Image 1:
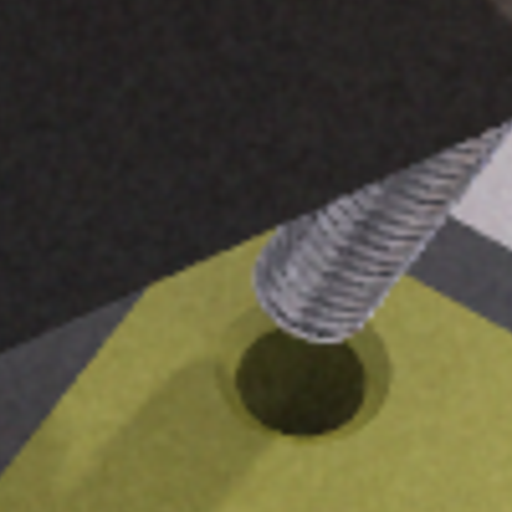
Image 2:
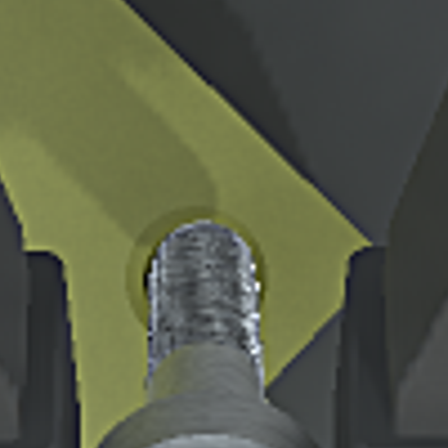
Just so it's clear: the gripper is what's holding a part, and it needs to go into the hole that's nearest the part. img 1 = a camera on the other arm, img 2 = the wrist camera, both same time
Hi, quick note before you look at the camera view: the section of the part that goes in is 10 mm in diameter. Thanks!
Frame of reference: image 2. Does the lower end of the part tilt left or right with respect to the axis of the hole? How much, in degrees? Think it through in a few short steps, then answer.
Lower end at x=203, y=270
30 mm back along its center line: x=205, y=381
If it were straight, that would be at x=204, y=254
The difference has a component of 0.9 px right
At about 12.19 px/mm, that's 0.9 / 12.19 = 0.1 mm
Its top leans asin(0.1 / 30) = 0° that way
Final answer: 0°

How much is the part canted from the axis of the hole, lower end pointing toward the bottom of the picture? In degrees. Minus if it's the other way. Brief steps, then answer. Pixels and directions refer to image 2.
Lower end at x=203, y=270
30 mm back along its center line: x=205, y=381
If it were straight, that would be at x=204, y=254
The difference has a component of 126.1 px toward the bottom of the picture
At about 12.41 px/mm, that's 126.1 / 12.41 = 10.2 mm
Its top leans asin(10.2 / 30) = 20° that way, so its lower end points toward the top of the picture
Final answer: -20

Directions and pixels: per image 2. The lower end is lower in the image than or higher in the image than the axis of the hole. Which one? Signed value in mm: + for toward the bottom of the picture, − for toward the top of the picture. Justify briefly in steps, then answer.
Lower end at x=203, y=270, hole at x=196, y=278
Gap along the axis ≈ 10.1 mm
Pushed straight in, it lands at x=203, y=274
Its miss has a component of 4.0 px toward the top of the picture
Scale that way ≈ 10.29 px/mm
Offset = 4.0 / 10.29 = 0.4 mm
Final answer: -0.4

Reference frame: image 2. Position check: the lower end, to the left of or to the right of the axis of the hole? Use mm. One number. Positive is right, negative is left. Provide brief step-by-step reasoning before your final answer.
Lower end at x=203, y=270, hole at x=196, y=278
Gap along the axis ≈ 10.1 mm
Pushed straight in, it lands at x=203, y=274
Its miss has a component of 7.0 px right
Scale that way ≈ 10.08 px/mm
Offset = 7.0 / 10.08 = 0.7 mm
Final answer: 0.7

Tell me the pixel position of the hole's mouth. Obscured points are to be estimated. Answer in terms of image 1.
x=303, y=369

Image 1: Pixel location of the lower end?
x=307, y=294

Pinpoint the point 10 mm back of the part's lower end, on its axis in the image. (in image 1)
x=362, y=221

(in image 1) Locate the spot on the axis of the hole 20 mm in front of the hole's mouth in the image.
x=325, y=230

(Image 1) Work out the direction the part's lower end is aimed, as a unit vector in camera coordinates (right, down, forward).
[-0.33, 0.51, 0.79]

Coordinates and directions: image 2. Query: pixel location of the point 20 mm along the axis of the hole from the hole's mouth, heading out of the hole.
x=196, y=270

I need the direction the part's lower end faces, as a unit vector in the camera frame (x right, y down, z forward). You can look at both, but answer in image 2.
[0.01, -0.49, 0.87]

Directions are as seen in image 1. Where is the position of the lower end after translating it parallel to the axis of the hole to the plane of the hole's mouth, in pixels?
x=296, y=362
